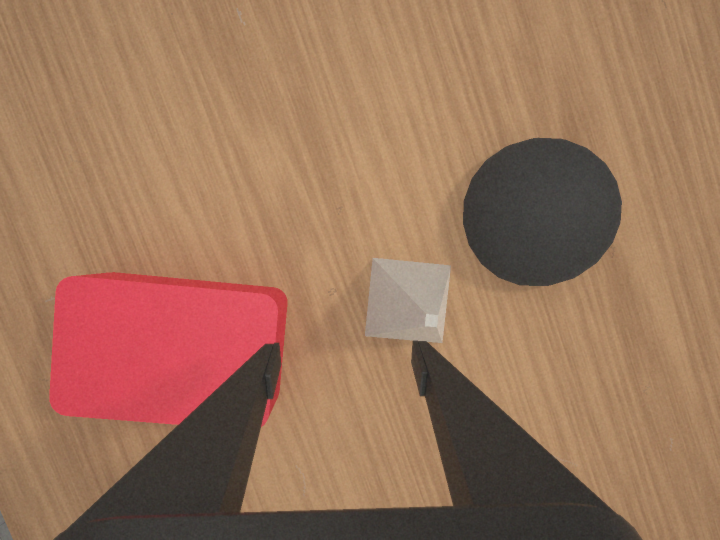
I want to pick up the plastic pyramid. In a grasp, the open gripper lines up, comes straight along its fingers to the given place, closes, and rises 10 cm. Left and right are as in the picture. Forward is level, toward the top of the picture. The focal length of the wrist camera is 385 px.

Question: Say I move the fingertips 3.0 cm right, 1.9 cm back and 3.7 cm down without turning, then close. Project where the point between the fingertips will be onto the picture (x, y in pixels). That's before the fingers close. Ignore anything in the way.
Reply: (420, 373)

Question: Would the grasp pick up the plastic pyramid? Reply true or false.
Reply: false

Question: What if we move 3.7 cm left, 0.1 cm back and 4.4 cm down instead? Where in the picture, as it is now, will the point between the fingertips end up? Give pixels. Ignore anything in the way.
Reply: (255, 326)

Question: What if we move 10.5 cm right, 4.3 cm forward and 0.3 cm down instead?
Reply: (683, 208)

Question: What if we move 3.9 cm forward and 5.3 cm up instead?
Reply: (346, 194)

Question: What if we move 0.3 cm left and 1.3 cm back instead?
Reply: (337, 396)

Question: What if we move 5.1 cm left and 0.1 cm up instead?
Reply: (170, 354)

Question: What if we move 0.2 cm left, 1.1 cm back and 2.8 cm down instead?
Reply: (341, 362)

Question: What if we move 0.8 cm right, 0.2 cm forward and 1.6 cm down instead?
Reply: (370, 334)
